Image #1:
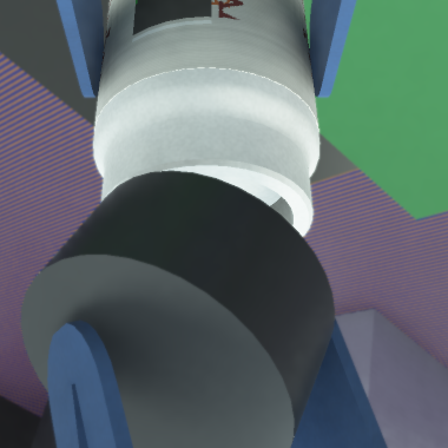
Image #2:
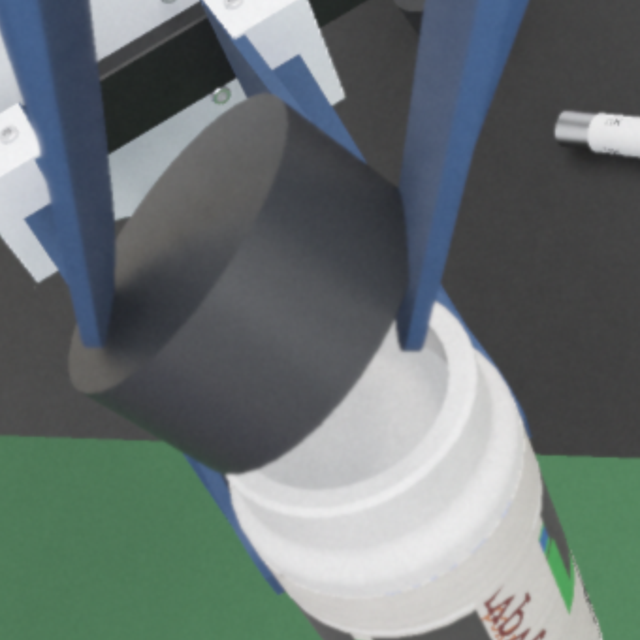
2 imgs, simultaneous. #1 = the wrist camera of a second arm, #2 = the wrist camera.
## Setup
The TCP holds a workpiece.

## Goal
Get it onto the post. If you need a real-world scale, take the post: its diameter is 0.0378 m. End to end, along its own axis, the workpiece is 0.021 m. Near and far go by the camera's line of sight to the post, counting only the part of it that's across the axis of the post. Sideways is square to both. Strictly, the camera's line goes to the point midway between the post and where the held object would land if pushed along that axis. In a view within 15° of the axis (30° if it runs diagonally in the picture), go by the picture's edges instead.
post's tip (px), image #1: (206,223)
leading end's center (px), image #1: (206,281)
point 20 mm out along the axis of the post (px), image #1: (206,333)
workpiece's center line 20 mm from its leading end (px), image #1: (151,372)
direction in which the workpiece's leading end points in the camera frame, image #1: [0.39, -0.42, 0.82]
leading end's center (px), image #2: (301,325)
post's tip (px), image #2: (337,389)
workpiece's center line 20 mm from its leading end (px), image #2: (179,243)
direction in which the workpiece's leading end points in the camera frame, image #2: [0.76, 0.53, 0.37]
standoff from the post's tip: 12 mm
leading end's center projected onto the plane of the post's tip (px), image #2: (330,379)
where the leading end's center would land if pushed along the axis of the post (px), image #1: (206,216)
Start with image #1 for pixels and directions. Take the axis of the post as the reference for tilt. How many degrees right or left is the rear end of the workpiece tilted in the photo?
23° left.
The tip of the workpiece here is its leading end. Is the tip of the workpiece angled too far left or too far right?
Too far right
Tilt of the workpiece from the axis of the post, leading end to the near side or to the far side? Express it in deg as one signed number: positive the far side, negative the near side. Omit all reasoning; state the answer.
21
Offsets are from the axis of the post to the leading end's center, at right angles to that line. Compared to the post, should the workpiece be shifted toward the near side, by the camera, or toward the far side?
Toward the far side, 2 mm.
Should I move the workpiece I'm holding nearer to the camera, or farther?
I should move it farther.
